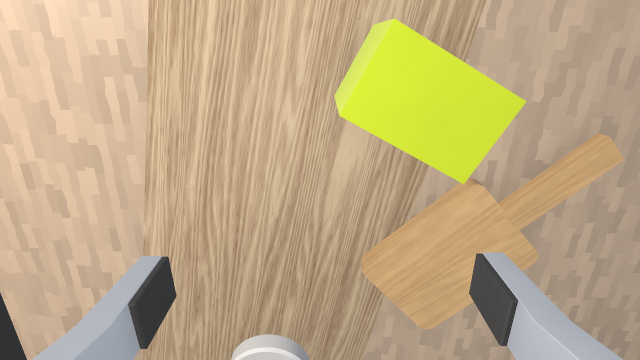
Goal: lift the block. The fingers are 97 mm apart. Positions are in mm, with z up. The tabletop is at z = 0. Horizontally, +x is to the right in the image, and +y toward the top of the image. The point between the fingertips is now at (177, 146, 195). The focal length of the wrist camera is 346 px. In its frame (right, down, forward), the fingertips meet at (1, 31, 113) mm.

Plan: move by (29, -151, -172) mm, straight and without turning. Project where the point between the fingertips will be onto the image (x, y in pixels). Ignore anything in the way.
(351, 292)

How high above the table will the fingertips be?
23 mm

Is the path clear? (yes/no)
yes
